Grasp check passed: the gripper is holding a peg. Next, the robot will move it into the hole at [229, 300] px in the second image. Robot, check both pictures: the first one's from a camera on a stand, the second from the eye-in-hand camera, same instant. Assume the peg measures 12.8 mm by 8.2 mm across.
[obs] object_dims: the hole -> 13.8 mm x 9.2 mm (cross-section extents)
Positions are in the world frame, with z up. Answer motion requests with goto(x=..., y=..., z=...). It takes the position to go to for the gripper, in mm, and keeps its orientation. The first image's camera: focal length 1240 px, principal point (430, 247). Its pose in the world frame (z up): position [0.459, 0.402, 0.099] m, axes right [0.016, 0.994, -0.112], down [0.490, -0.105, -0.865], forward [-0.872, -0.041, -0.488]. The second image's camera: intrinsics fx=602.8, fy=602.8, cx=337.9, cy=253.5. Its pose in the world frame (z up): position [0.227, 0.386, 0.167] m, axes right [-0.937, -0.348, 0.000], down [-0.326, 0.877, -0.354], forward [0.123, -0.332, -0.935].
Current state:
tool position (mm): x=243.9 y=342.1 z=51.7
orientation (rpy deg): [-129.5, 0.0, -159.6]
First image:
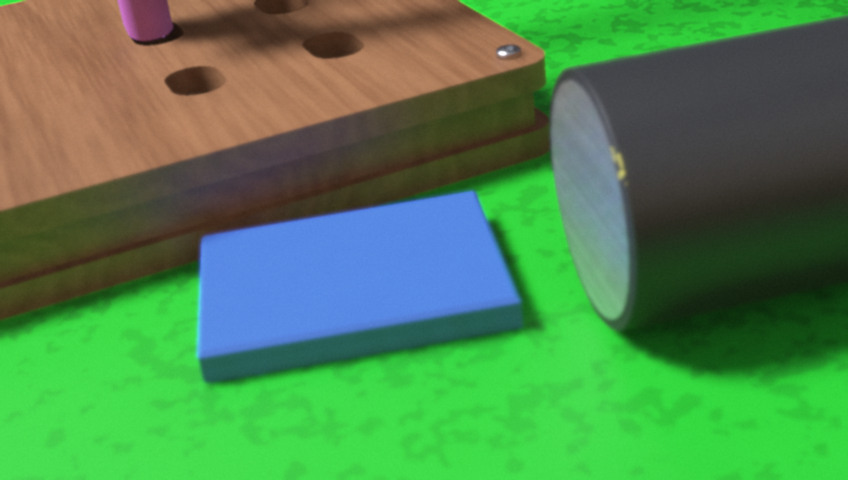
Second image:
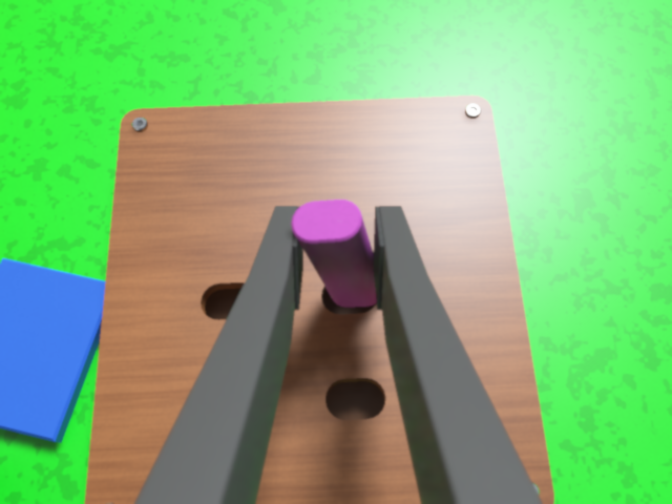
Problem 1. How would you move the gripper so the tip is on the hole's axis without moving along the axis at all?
goto(x=271.9, y=354.9, z=51.7)
